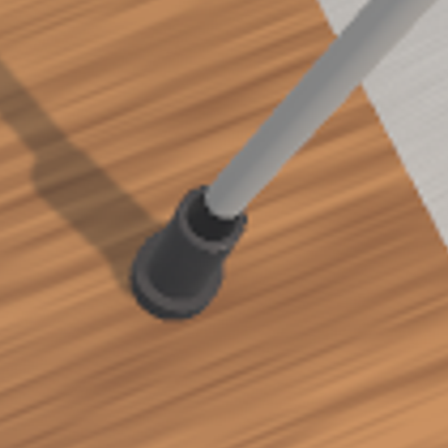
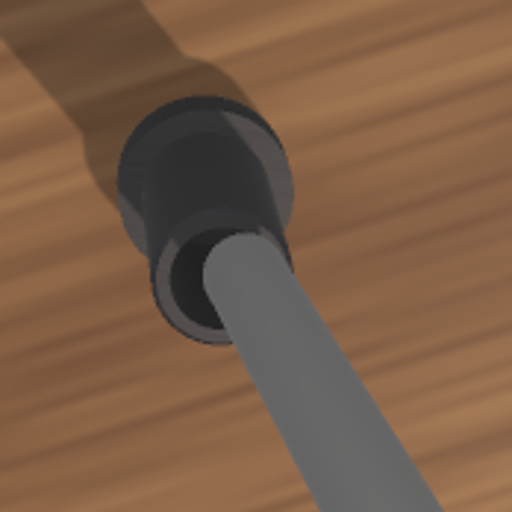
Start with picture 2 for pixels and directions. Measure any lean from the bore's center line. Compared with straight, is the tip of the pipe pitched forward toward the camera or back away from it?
The tip is pitched forward toward the camera.

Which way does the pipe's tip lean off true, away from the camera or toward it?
Toward

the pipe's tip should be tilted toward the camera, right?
no

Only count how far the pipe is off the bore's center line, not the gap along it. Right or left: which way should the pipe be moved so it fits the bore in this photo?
left

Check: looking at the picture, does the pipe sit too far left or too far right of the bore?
Too far right

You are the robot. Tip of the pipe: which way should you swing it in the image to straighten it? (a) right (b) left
a

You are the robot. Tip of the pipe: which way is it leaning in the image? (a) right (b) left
b

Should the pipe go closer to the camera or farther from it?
Farther

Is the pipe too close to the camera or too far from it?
Too close

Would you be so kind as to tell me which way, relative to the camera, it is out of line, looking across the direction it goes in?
Toward the camera
